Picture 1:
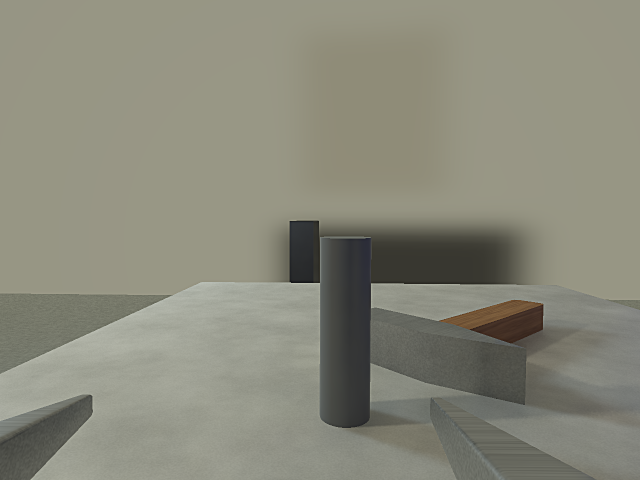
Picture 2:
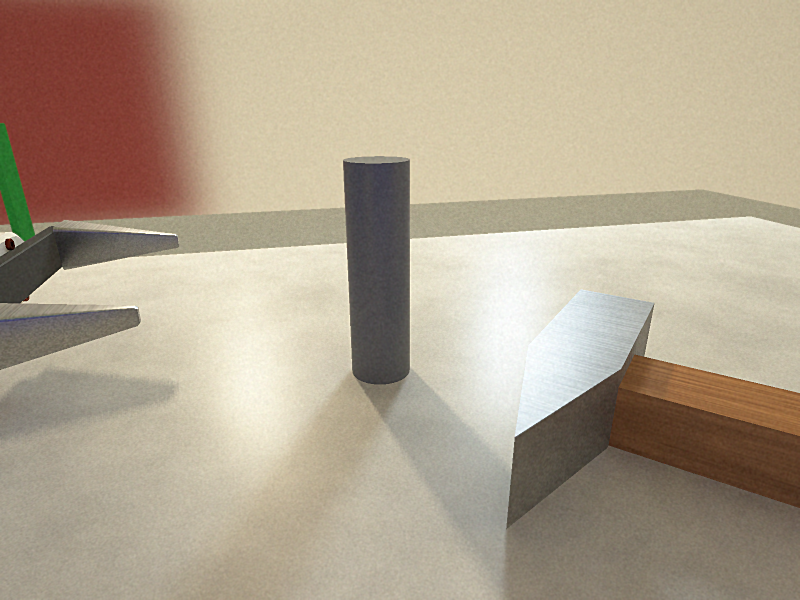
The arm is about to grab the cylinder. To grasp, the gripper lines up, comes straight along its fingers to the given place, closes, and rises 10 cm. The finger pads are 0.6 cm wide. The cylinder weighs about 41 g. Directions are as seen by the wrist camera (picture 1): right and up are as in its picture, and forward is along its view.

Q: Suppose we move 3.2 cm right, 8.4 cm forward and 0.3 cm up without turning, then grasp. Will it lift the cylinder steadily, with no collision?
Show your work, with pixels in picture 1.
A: Open fingertips: (251, 329) and (448, 330)
Their height above the table: 4.4 cm
Way in: clear.
The fingers overlap it by 1.1 cm from their tips.
Width at the pads: 2.4 cm
Once gripped, the pads press on it about 5° from head-on.
Weight: about 41 g
Center of mass: (345, 327)
The pads can hold that.
Answer: Yes

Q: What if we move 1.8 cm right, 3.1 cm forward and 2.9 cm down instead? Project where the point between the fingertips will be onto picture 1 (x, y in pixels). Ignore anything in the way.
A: (320, 450)

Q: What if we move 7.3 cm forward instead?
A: (283, 341)

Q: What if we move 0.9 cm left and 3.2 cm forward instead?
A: (247, 370)

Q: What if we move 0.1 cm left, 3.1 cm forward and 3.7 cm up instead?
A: (270, 269)

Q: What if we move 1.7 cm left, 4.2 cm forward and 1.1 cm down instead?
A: (233, 389)

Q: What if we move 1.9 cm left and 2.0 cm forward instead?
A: (212, 381)
